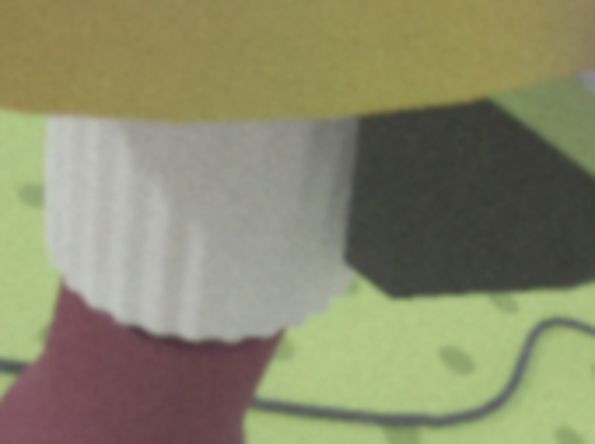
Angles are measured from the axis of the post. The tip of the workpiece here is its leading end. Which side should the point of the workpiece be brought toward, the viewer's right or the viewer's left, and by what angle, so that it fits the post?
The viewer's left, 10°
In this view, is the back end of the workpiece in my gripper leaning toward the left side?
Yes
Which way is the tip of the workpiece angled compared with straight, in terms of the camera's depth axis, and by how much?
Away from the camera, 2°
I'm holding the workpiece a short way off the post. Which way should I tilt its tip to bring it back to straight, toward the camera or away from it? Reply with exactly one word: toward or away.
toward
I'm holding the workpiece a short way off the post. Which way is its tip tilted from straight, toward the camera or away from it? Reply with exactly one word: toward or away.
away
